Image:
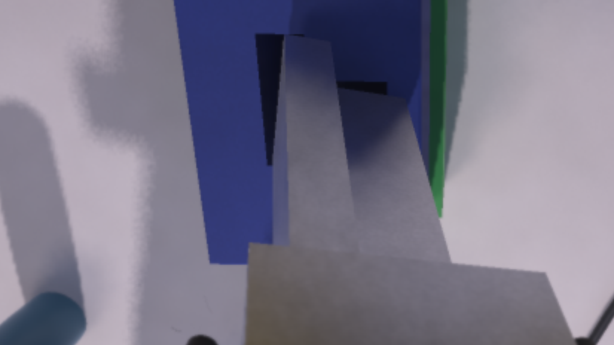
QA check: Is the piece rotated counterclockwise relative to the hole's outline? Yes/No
No
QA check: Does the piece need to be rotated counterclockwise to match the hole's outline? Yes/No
Yes
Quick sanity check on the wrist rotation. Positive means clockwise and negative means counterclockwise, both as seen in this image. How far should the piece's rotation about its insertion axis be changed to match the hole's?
-11°
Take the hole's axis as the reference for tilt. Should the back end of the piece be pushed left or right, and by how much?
Left, 10°
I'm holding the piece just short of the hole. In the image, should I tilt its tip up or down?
Down
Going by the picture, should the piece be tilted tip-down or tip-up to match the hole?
tip-down
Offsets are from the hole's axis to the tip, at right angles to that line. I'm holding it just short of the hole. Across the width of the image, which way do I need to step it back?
To the left.
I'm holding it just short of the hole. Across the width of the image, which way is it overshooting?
To the right.
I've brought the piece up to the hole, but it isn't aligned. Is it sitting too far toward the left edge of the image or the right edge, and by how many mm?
The right edge, 4.3 mm
